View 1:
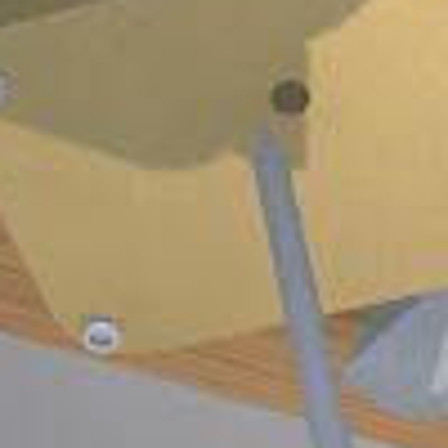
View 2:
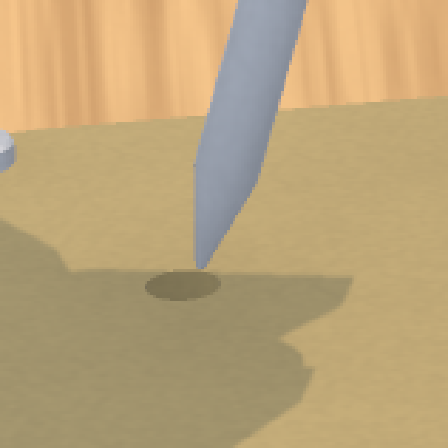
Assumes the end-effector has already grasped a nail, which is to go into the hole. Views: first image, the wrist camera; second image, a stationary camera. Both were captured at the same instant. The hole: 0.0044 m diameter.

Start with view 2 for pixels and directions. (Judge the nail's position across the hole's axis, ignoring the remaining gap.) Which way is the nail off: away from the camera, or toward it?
toward

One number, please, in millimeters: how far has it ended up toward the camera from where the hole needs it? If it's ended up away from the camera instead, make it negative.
+3 mm

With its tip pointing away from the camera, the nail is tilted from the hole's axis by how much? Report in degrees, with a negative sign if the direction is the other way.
-5.9

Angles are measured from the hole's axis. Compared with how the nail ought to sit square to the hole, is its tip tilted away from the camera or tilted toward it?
Toward it
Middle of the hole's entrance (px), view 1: (290, 98)
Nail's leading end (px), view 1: (261, 123)
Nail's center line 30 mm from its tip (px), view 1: (312, 356)
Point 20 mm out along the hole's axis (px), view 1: (293, 205)
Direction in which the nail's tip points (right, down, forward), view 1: [-0.16, -0.80, 0.58]
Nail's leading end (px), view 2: (199, 267)
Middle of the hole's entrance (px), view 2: (183, 285)
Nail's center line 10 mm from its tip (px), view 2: (246, 97)
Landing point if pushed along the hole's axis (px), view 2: (201, 307)
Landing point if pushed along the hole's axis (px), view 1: (261, 111)
